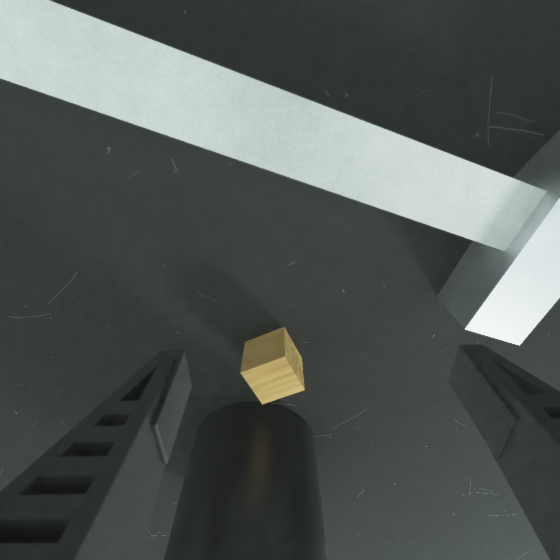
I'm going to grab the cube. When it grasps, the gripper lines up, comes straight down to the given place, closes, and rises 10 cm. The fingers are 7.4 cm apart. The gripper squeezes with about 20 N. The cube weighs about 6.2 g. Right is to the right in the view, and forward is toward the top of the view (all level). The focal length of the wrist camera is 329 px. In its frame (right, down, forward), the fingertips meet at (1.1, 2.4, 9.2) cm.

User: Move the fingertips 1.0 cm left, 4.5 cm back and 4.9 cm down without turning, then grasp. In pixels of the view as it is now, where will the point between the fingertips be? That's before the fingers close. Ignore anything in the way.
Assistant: (282, 367)

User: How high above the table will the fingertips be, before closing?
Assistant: 1.3 cm

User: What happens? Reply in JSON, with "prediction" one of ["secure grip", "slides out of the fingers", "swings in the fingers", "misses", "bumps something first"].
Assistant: {"prediction": "secure grip"}

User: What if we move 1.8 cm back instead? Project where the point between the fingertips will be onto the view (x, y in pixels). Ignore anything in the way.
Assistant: (317, 412)

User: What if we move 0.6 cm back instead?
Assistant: (319, 382)

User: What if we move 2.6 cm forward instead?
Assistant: (326, 282)

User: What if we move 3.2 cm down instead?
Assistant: (310, 305)
